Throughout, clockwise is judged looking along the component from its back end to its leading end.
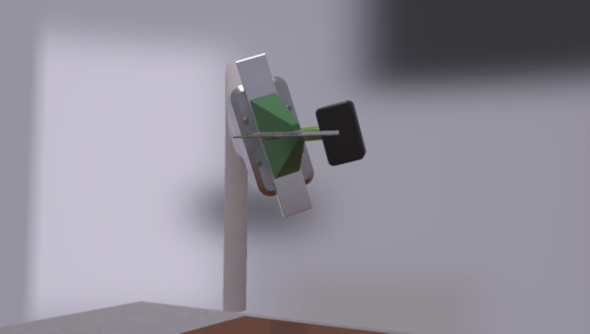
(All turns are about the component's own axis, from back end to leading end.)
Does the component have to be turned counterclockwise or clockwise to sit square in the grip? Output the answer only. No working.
Clockwise
